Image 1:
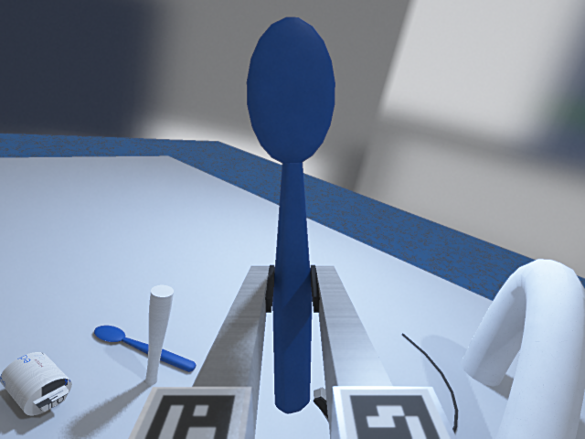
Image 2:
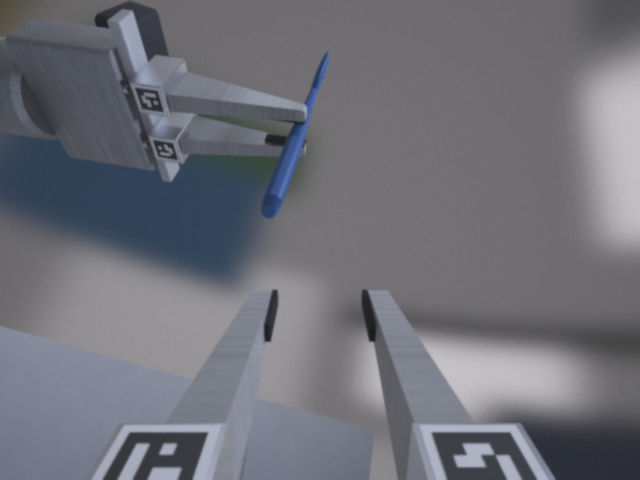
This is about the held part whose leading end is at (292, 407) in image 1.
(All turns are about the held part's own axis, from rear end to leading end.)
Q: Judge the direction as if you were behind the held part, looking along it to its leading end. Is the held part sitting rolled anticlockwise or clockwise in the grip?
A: Anticlockwise

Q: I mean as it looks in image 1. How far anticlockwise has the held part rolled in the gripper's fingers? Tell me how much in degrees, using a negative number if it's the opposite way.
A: +17

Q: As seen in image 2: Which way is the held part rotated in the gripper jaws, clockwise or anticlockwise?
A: Clockwise
